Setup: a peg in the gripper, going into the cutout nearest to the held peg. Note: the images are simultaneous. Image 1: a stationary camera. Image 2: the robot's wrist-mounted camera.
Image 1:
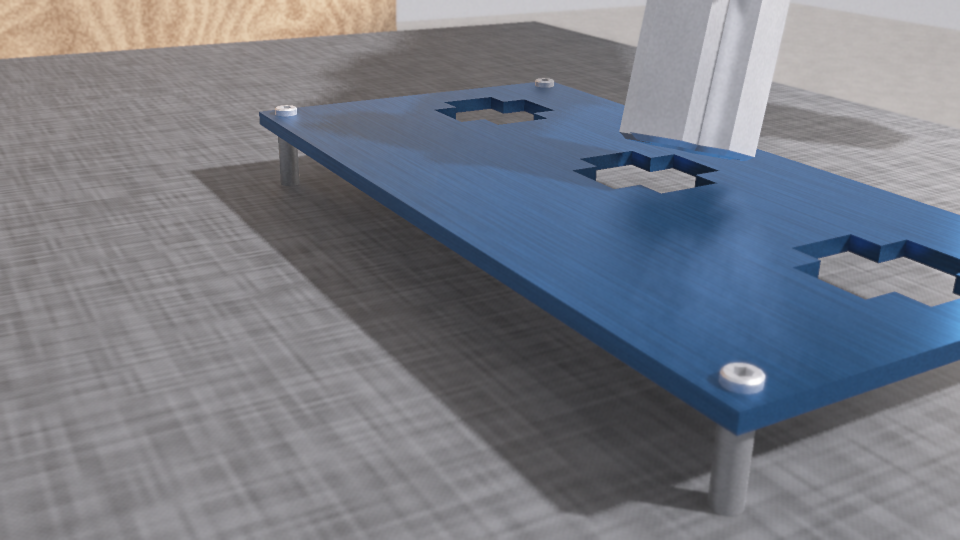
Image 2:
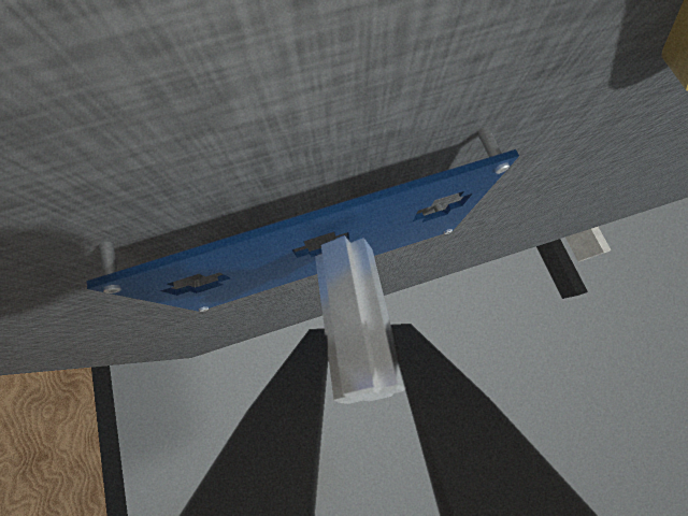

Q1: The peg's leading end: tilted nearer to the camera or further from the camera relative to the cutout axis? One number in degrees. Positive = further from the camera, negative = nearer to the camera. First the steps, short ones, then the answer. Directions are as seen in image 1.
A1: If it were straight, the peg would be seen about 75° from end-on
It's seen about 92° from end-on
Its rear end leans 92 - 75 = 17° further from the camera, so its leading end points nearer to the camera
=> -17
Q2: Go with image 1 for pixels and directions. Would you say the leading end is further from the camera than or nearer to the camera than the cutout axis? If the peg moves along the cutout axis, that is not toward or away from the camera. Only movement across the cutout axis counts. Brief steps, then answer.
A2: Image 1: leading end at [684, 149], cutout at [645, 170]
Image 2: leading end at [343, 250], cutout at [321, 245]
Let g be the gap along the axis, d the offset away from image 1's camera, and s the offset to the right in image 1
s ≈ 7.8 mm
In image 1 it looks 4.8 mm out along the axis: 0.96 g + 0.28 d = 4.8
In image 2 it looks 9.4 mm across the axis (right is positive): -0.76 d + 0.66 s = 9.4
Solving: g = 6.6 mm, d = -5.6 mm
=> nearer
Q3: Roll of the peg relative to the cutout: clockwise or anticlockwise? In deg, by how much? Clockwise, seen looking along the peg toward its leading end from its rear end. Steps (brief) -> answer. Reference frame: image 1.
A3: Across its leading end, its midline runs from [637, 141] to [735, 158]
Matched to the cutout, that would run from [648, 144] to [724, 155]
So it's rolled about 18° anticlockwise
=> anticlockwise, 18°
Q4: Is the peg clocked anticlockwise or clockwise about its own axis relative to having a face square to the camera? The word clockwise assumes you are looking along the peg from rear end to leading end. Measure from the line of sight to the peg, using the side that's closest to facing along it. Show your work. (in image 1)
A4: Across its leading end, its midline runs from [637, 141] to [735, 158]
Square to the camera, that would run from [629, 139] to [740, 160]
So it's rolled about 29° clockwise
=> clockwise
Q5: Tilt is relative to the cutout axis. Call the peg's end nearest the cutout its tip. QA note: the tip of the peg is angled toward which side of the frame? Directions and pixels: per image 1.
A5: Left
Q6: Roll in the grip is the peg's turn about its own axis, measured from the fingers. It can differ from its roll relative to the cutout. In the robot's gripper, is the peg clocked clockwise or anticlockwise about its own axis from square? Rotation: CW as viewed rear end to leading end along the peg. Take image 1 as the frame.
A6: anticlockwise
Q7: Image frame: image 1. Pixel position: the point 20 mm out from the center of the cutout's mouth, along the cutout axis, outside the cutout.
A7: [653, 79]
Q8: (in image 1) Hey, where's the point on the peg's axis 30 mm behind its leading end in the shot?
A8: [716, 5]
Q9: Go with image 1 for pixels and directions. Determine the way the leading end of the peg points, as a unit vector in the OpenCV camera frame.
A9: [-0.19, 0.97, 0.13]
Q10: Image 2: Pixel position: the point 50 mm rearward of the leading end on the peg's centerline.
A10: [362, 351]
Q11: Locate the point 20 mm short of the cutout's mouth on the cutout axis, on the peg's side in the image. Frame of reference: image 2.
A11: [333, 282]
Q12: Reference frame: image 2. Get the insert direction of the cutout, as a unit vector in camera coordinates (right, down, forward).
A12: [-0.30, -0.92, 0.25]
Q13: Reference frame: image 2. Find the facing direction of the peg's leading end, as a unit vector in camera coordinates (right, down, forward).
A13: [-0.16, -0.84, 0.52]
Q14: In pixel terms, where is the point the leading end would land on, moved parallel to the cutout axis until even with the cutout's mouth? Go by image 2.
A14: [339, 238]
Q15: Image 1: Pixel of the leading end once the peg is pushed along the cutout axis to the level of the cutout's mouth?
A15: [681, 180]
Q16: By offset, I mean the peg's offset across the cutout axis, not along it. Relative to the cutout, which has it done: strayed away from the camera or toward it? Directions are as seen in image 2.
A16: toward
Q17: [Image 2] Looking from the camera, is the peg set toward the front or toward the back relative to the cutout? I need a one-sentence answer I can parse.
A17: It is set toward the front.
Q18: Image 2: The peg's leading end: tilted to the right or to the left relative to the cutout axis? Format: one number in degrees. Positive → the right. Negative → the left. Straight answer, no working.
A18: 7
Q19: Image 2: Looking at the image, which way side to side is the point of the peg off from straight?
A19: Right
